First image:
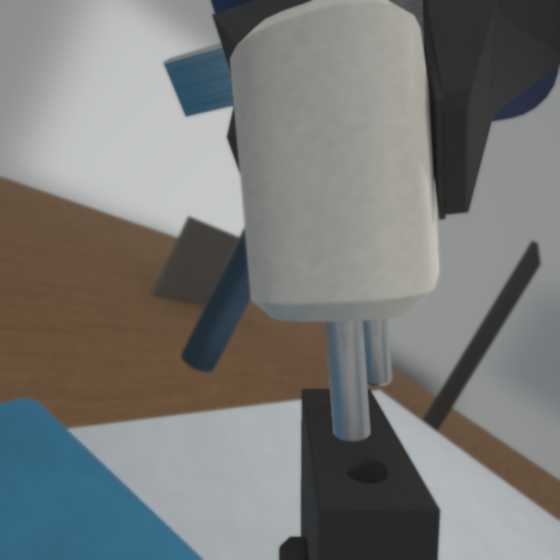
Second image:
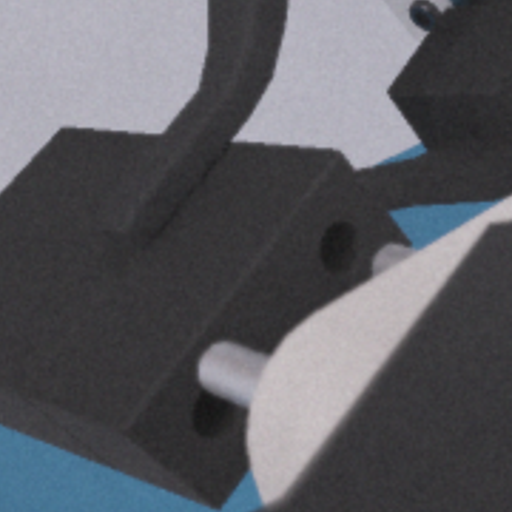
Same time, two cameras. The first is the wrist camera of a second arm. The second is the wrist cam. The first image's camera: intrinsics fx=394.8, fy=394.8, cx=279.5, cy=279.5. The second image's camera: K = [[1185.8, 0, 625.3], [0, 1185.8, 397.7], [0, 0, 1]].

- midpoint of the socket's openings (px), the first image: (351, 430)
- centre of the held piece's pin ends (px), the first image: (367, 405)
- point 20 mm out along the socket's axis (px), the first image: (354, 293)
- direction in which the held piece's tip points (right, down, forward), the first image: [0.08, 0.99, 0.07]
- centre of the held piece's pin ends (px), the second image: (307, 313)
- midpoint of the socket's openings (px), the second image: (283, 328)
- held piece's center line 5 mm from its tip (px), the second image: (345, 326)
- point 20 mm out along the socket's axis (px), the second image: (439, 364)
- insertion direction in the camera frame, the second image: [-0.79, -0.18, 0.59]
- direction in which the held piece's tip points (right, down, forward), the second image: [-0.80, -0.26, 0.54]
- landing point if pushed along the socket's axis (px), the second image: (276, 306)
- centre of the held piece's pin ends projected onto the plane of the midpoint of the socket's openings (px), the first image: (366, 433)

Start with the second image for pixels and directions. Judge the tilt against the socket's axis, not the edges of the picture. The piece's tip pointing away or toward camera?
toward

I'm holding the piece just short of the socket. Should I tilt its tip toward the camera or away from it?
Away from the camera.

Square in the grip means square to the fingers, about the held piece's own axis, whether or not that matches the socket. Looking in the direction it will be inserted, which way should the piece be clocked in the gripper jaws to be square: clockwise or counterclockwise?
Counterclockwise

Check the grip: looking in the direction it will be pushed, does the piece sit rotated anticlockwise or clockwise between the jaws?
It sits rotated clockwise between the jaws.

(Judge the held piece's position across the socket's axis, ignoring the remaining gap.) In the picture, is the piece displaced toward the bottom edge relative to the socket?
No

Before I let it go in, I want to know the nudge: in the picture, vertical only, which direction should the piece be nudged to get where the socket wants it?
Down

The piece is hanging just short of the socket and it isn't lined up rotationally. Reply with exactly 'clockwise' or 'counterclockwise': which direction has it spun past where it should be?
clockwise

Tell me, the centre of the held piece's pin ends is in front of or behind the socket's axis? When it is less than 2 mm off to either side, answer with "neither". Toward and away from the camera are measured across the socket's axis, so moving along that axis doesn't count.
neither

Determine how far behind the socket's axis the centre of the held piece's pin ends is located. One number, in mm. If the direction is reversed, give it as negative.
-1.2

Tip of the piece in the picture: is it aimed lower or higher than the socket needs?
higher
